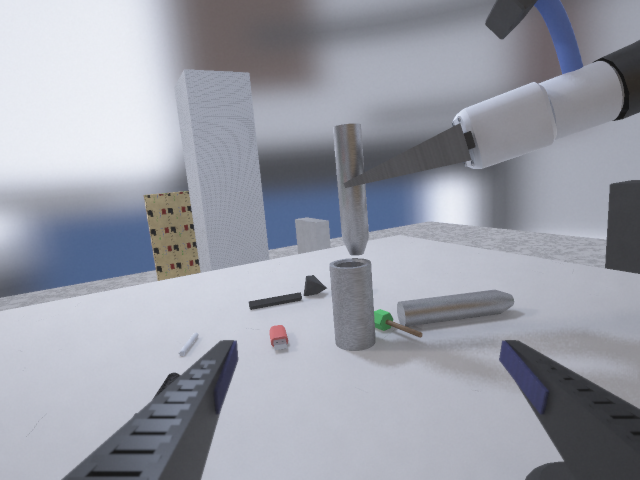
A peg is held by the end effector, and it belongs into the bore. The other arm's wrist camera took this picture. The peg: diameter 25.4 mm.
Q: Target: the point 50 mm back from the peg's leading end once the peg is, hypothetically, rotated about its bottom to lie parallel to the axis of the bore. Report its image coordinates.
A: [353, 201]
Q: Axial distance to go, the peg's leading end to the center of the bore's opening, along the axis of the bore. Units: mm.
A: 4 mm
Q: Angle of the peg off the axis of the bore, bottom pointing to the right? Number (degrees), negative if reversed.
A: 1
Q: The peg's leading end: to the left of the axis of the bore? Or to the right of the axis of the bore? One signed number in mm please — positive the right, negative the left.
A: 7
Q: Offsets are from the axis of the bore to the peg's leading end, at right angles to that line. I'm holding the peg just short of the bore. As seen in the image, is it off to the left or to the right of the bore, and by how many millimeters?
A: To the right, 7 mm
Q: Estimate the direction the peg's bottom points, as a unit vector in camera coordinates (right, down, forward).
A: [0.09, 0.98, 0.15]
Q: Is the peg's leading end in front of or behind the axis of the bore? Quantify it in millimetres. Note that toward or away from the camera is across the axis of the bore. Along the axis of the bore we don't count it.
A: Hard to tell from this view: probably between 14 mm behind and 30 mm behind. A closer look or another angle would help.
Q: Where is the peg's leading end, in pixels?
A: [356, 254]
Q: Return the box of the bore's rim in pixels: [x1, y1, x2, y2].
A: [335, 259, 364, 266]
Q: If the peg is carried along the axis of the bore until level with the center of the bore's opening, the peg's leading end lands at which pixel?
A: [357, 258]
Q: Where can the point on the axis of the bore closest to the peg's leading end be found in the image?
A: [349, 258]
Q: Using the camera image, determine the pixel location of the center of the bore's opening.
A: [350, 263]
